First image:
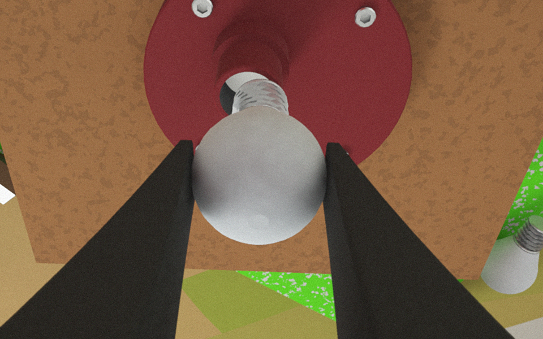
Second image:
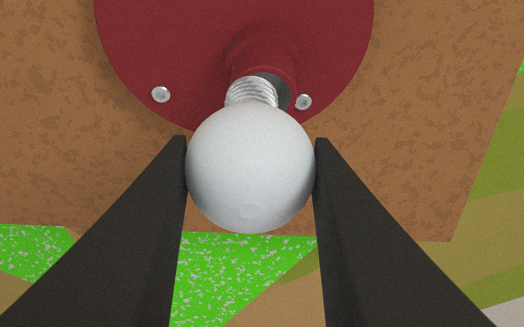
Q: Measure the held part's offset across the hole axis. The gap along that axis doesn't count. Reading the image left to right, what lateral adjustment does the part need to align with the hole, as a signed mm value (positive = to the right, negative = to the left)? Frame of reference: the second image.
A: +3.1 mm
